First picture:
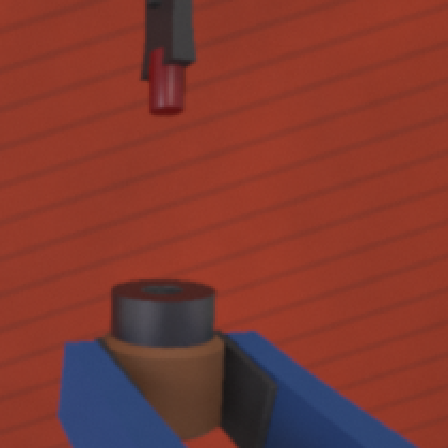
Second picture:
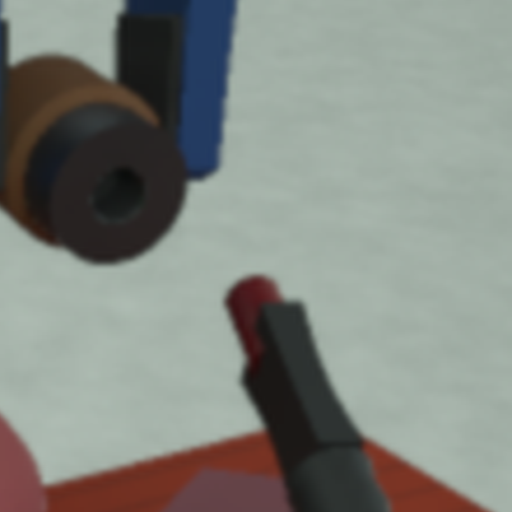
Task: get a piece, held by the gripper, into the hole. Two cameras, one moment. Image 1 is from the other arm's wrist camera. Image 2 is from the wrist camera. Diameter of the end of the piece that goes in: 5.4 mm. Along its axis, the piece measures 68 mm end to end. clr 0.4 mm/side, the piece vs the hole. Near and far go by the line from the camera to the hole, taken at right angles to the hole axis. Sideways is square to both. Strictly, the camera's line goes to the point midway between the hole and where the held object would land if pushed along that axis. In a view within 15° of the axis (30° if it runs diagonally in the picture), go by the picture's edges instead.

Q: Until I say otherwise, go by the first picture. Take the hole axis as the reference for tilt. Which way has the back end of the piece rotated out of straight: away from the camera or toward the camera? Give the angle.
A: Away from the camera, 21°

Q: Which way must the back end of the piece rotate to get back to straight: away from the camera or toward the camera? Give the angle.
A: Toward the camera, 21°
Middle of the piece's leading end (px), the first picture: (166, 111)
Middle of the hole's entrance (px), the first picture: (162, 289)
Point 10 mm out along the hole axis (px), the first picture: (163, 231)
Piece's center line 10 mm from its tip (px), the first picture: (167, 51)
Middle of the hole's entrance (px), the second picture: (119, 195)
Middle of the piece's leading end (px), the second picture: (250, 294)
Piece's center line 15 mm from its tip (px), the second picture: (295, 402)
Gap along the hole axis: 29.6 mm
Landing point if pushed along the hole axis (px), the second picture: (119, 195)
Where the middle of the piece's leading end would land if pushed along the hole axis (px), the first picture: (162, 289)

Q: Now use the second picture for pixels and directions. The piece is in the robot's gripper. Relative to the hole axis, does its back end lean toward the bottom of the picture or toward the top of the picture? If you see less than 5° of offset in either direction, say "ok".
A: Down
